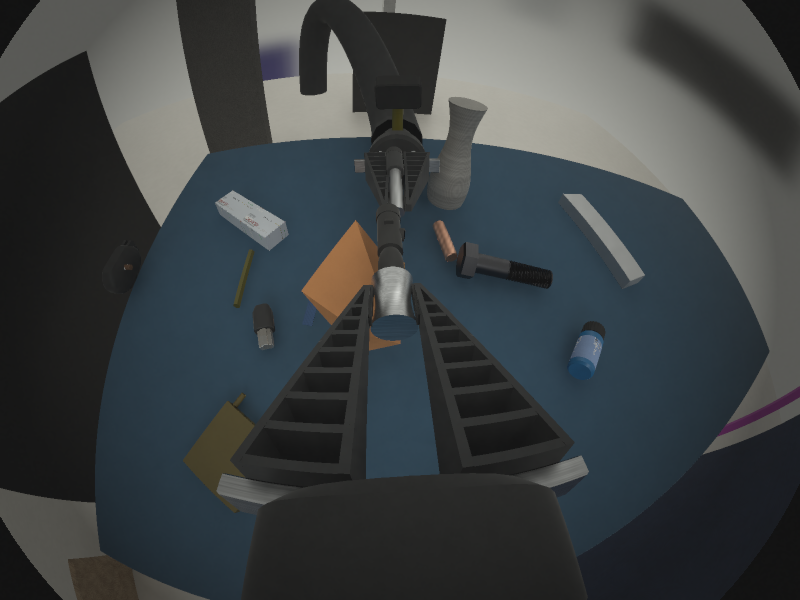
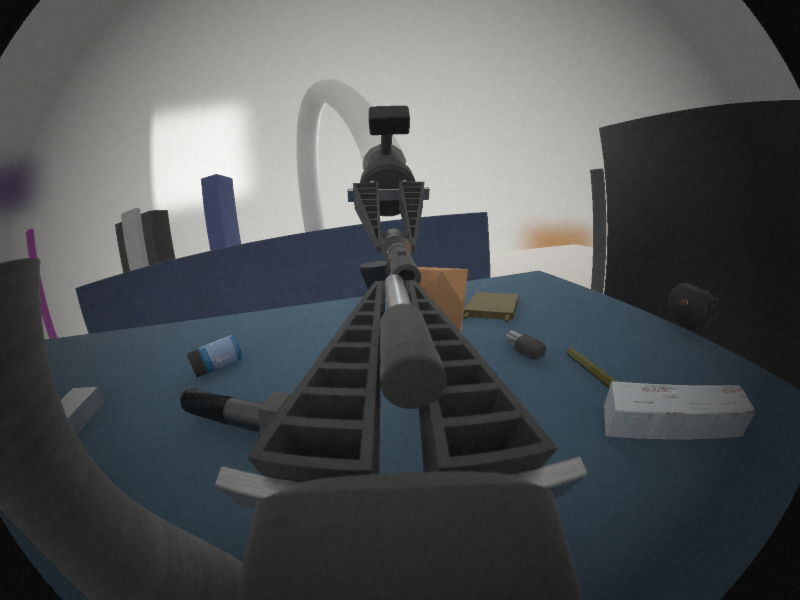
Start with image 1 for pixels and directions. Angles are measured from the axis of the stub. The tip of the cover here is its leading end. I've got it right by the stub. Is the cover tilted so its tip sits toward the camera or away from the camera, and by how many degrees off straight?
Tip away from the camera, 6°
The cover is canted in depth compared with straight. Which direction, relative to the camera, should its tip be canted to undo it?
Toward the camera
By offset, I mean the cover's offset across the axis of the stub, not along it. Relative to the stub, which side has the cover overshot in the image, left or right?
Left
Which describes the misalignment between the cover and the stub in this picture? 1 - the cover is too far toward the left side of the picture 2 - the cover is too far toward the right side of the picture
1
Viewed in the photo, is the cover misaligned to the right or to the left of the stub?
Left
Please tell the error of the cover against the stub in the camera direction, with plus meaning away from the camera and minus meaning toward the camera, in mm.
-2.0 mm
